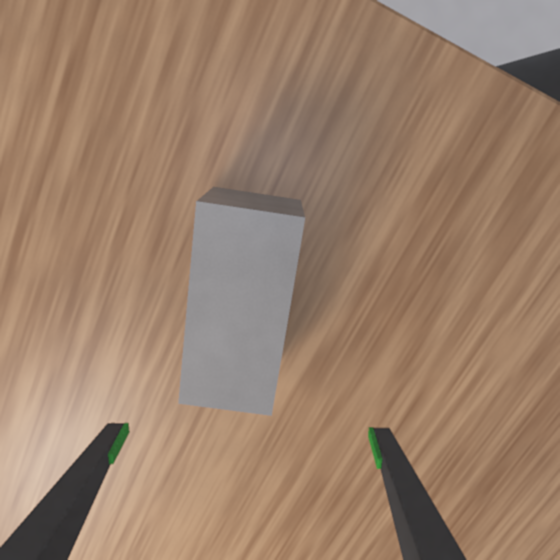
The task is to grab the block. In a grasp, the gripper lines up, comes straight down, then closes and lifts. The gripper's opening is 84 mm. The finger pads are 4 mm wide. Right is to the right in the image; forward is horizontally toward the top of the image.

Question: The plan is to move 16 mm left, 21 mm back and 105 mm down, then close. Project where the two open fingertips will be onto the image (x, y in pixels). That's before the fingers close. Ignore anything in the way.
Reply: (164, 343) and (306, 345)

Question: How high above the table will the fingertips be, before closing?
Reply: 16 mm

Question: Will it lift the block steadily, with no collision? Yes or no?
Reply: Yes
